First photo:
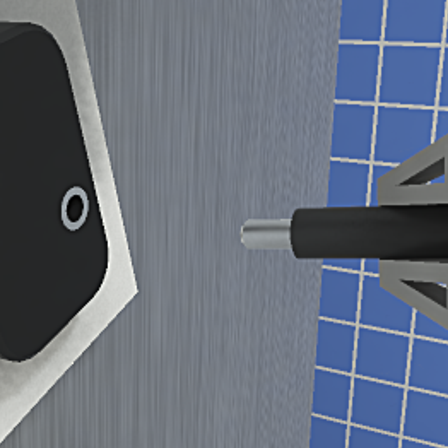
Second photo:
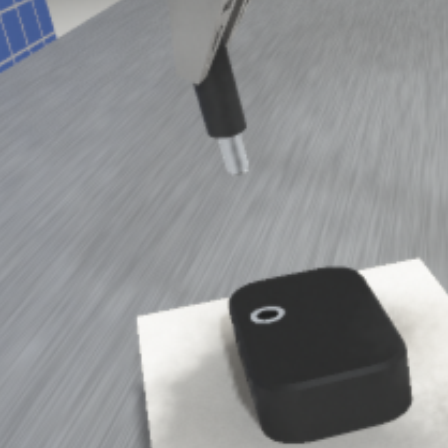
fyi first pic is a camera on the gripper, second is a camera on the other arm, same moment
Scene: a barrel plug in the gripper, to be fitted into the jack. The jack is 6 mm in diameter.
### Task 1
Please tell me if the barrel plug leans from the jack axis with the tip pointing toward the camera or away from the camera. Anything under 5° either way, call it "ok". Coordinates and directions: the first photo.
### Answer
ok
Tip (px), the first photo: (244,234)
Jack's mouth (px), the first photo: (74,208)
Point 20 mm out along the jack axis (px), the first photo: (155,220)
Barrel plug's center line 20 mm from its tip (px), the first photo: (346,232)
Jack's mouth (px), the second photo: (267,314)
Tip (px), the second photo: (238,171)
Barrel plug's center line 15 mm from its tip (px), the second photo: (222,113)
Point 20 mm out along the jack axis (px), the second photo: (253,246)
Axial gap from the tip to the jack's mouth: 3.99 cm
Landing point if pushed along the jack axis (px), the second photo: (268,314)
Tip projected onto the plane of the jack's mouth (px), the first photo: (74,208)
